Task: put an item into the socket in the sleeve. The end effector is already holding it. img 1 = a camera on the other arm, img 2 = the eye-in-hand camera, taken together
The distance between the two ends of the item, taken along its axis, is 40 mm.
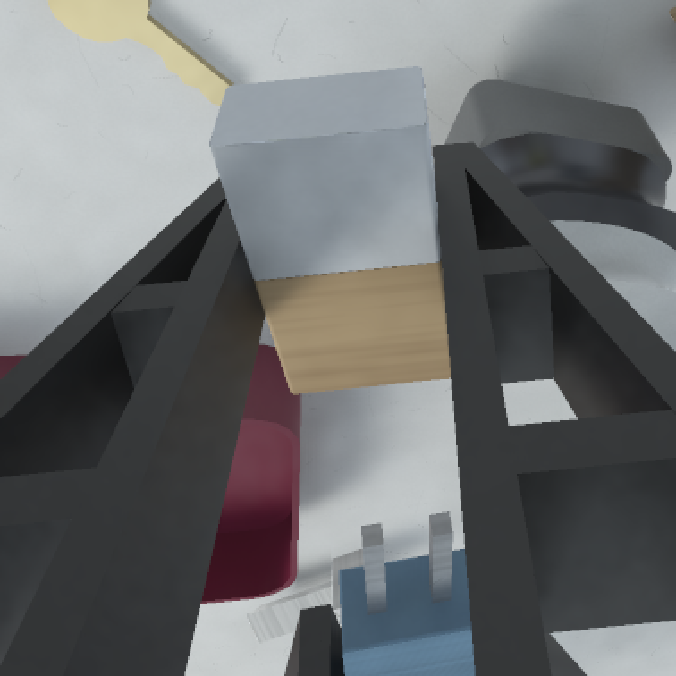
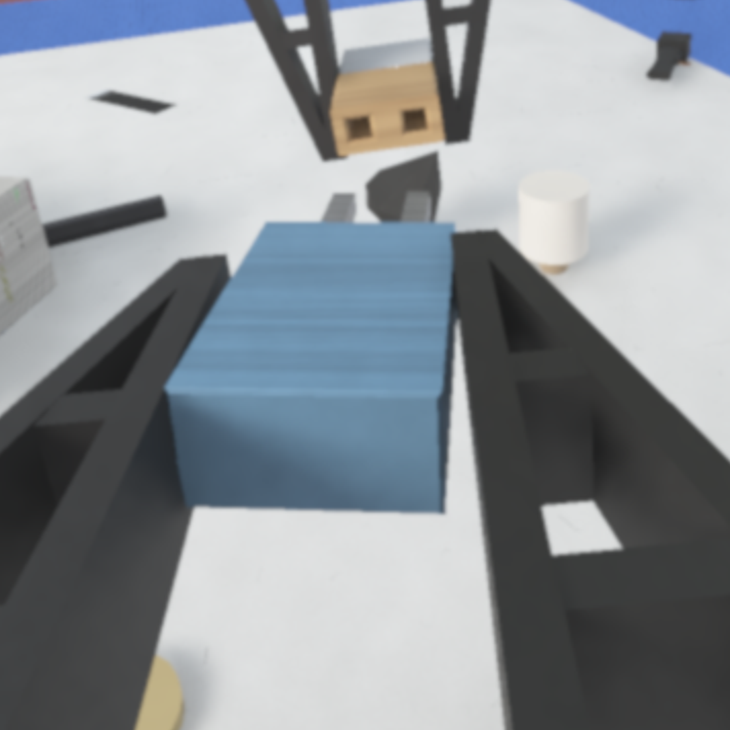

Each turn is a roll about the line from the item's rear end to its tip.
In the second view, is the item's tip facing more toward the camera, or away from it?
away

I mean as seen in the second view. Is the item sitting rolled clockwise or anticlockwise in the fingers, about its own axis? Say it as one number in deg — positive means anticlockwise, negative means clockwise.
-4

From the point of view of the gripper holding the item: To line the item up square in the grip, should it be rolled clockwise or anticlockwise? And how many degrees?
4 degrees anticlockwise
